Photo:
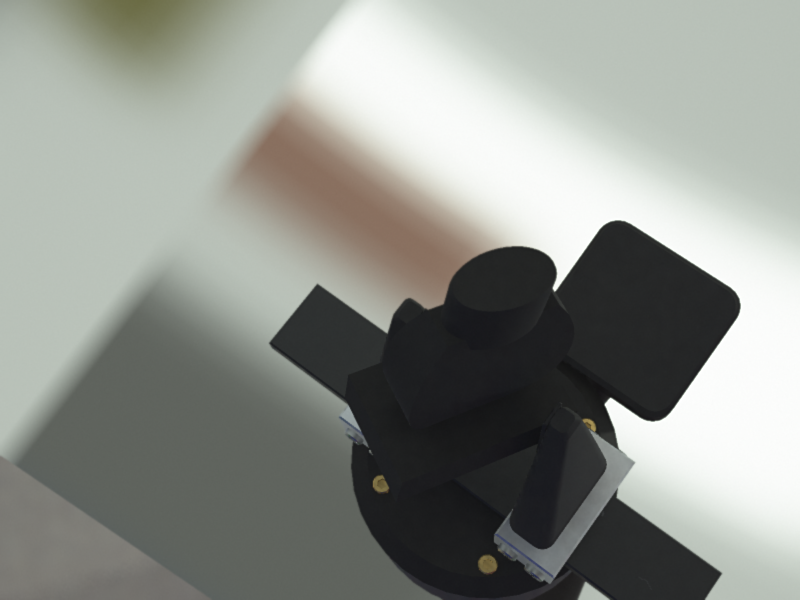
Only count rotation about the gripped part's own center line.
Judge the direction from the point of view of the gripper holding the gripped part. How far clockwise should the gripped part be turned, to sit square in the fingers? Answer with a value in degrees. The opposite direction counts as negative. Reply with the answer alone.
+27
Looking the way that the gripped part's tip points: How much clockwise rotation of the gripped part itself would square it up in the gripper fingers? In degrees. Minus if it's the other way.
+27
